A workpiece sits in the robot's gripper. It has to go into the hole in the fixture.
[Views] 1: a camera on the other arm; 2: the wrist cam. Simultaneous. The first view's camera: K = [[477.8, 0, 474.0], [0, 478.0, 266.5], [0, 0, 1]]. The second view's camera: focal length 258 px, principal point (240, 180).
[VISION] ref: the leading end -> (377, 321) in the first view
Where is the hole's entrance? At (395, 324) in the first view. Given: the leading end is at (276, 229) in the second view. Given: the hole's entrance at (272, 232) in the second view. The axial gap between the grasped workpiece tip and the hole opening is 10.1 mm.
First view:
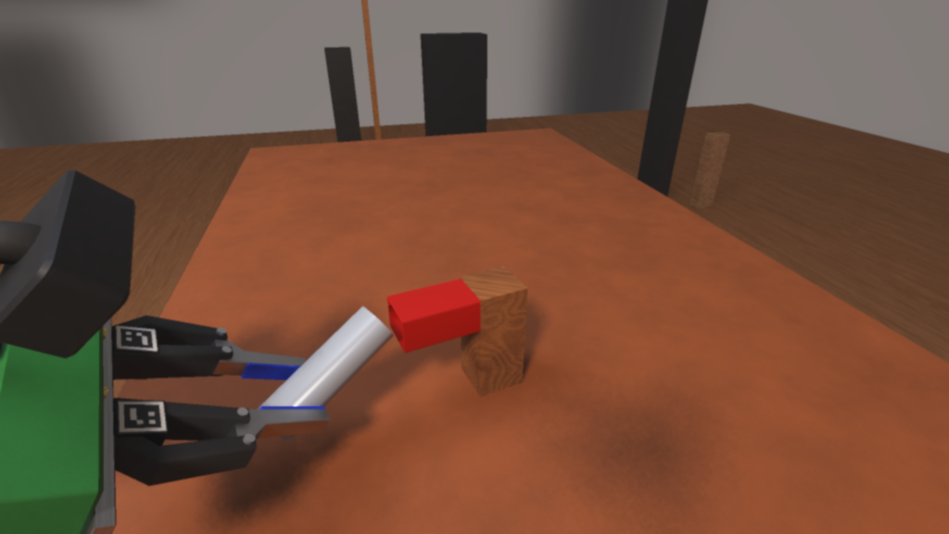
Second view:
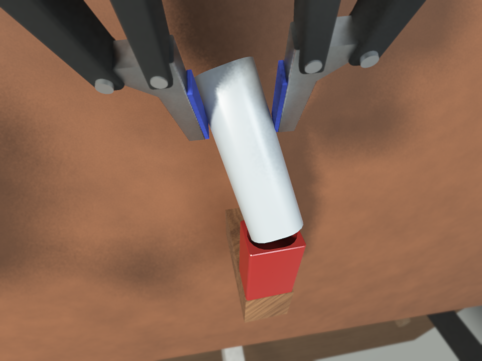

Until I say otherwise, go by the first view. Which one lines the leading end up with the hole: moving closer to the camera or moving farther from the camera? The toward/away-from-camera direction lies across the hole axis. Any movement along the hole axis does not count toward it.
Farther
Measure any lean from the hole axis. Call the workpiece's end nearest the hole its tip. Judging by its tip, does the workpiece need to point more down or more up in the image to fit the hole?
down
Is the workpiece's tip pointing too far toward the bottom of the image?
No
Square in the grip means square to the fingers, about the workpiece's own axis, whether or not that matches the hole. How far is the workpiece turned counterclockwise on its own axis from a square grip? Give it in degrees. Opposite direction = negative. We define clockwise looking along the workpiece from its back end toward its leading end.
-1
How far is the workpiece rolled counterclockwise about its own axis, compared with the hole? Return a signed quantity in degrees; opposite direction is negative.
-9
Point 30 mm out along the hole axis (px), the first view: (344, 337)
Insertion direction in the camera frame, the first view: [0.90, -0.21, 0.37]
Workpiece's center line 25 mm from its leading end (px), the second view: (260, 182)
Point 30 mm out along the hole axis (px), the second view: (278, 191)
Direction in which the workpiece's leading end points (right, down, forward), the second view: [0.32, 0.91, 0.26]
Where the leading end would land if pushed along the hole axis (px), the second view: (274, 241)
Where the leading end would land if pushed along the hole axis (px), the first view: (395, 316)
